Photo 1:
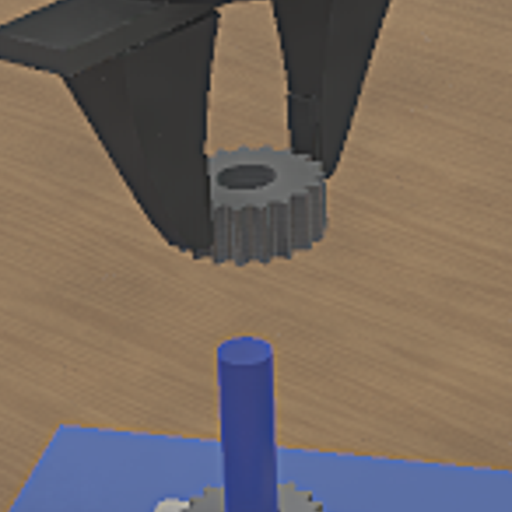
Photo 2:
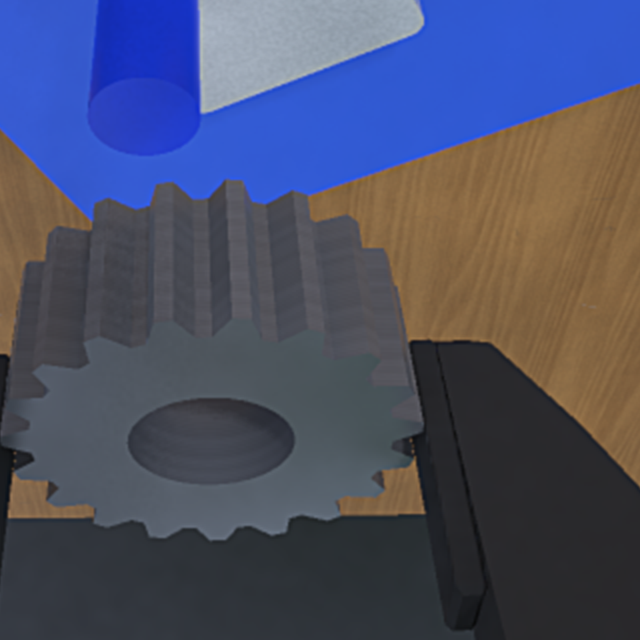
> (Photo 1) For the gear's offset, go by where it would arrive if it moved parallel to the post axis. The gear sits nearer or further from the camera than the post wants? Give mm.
Further, 6.7 mm.
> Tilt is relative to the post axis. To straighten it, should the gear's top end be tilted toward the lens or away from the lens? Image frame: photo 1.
Toward the lens, 2 degrees.
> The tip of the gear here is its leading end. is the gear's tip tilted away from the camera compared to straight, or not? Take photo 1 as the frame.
no
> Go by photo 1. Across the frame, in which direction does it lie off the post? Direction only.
right
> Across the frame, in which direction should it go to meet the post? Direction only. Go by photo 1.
left
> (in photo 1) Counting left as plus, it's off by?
-2.4 mm
